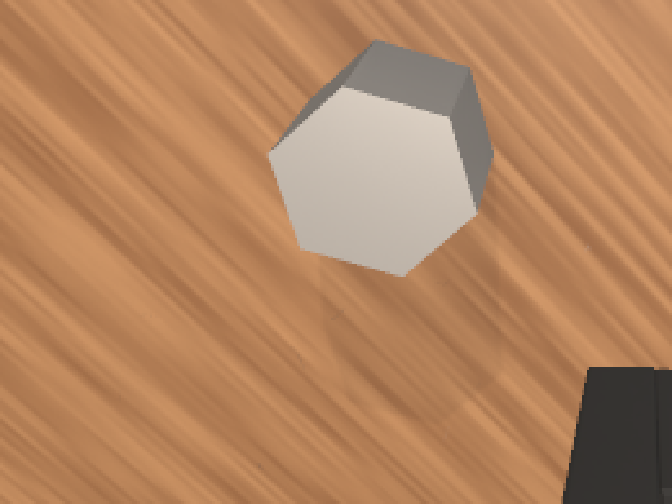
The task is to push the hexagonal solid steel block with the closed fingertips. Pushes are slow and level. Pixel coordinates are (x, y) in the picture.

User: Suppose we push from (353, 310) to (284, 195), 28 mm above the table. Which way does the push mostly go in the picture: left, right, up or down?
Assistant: up

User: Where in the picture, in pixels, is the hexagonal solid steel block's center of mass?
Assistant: (388, 154)

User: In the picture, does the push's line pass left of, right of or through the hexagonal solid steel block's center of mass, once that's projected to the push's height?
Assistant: Left of it

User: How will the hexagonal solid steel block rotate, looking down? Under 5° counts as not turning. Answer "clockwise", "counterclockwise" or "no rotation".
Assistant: clockwise
